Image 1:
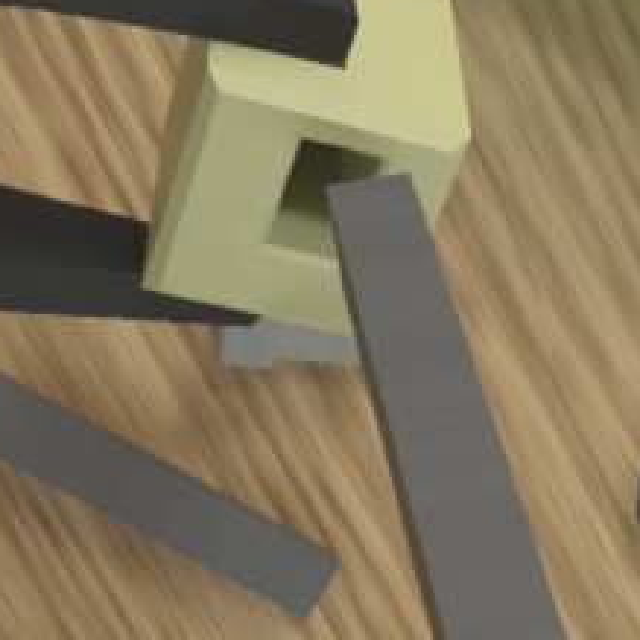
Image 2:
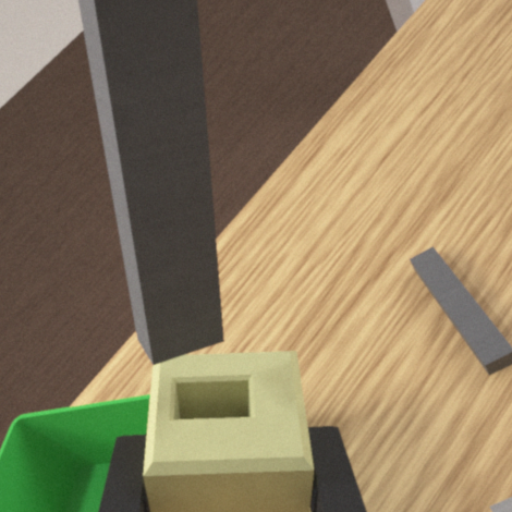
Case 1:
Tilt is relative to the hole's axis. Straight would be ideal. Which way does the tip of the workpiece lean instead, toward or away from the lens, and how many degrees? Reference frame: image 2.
Toward the lens, 7.5°
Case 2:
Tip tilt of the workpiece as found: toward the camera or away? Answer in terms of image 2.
As found, the tip is tilted 7.5° toward the camera.
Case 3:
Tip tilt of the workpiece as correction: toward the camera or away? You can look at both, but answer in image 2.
As correction, the tip should be tilted 7.5° away from the camera.
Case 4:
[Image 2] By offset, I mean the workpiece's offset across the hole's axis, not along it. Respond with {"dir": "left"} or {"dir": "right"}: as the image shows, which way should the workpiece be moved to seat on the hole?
{"dir": "right"}
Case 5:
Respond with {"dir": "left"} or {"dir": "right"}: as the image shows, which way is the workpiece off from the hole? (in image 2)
{"dir": "left"}
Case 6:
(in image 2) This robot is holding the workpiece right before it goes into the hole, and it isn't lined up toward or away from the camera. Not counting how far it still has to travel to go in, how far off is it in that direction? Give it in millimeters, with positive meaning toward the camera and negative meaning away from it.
-4.8 mm
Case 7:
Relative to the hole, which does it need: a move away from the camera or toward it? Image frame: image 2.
toward
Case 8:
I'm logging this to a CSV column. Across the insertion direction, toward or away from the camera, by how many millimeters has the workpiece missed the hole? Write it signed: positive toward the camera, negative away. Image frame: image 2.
-4.8
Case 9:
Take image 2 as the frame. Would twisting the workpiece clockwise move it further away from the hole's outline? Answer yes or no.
No
